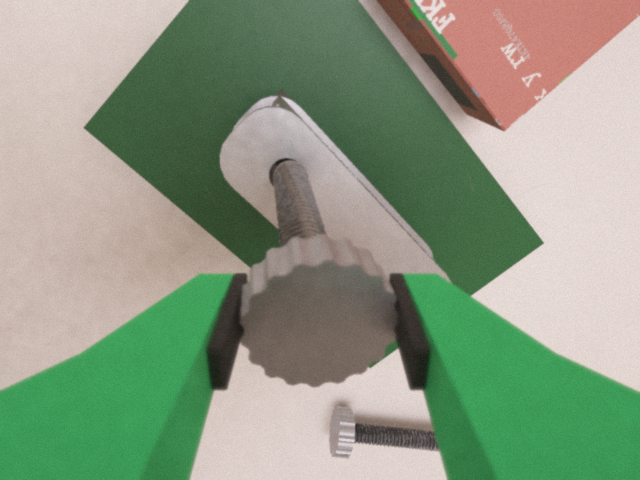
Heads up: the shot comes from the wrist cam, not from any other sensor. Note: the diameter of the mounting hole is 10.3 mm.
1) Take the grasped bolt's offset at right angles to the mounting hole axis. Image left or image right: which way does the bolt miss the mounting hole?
Image right
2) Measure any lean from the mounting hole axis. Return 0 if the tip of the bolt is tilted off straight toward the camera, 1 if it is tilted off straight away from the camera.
0
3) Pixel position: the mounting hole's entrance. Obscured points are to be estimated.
(286, 175)
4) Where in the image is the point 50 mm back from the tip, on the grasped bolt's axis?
(309, 270)
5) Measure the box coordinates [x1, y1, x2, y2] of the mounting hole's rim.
[268, 158, 304, 192]
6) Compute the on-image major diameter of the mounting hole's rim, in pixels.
36 px
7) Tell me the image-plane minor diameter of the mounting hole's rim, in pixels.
34 px
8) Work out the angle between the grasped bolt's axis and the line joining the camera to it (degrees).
20°
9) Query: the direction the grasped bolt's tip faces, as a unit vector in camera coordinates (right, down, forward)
[-0.13, -0.48, 0.87]
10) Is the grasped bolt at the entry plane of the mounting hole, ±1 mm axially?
yes
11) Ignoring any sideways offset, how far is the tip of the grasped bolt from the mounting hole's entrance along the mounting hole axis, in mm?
1 mm
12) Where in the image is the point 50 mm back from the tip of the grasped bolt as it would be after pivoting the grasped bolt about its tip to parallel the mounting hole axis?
(288, 260)
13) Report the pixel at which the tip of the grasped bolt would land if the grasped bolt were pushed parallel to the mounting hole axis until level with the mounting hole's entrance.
(290, 175)
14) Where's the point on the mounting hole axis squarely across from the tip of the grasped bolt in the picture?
(286, 176)
